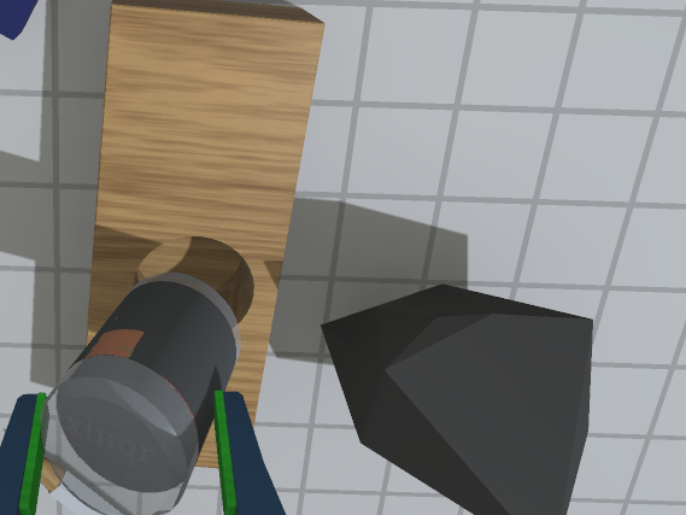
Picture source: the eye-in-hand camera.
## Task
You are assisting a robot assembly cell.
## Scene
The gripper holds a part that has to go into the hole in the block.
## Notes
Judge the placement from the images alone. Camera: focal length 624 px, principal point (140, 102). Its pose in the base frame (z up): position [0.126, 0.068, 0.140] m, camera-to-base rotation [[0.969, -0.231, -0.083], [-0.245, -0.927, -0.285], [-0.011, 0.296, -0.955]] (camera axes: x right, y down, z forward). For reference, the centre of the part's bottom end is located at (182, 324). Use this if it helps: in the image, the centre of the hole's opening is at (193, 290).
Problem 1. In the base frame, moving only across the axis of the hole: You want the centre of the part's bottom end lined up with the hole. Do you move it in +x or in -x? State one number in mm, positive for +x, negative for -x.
+3.4

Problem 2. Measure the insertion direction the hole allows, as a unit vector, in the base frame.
[0.00, 0.00, -1.00]

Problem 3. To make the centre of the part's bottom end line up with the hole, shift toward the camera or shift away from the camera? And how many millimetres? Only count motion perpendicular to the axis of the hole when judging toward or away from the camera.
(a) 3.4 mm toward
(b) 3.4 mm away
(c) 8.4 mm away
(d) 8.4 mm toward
a

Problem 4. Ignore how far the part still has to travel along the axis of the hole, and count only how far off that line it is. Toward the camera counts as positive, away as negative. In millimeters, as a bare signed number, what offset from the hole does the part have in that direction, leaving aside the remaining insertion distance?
-3.4

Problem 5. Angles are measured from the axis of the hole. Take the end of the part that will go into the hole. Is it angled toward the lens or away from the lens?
Away from the lens

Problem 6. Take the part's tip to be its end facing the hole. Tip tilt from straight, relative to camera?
6° away from the camera.

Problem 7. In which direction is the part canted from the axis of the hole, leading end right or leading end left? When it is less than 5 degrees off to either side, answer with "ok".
Right

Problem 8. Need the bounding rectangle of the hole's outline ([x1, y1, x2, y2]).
[132, 236, 254, 341]

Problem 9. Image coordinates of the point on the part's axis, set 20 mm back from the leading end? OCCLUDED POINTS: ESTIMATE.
(149, 382)

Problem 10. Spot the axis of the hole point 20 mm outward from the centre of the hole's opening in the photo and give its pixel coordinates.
(200, 351)

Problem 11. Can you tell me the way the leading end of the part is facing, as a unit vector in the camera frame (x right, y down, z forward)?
[0.37, -0.22, 0.90]

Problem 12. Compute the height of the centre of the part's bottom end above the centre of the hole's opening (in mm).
6.8

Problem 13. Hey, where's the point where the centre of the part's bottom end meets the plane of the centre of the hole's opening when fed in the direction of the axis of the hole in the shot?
(181, 304)
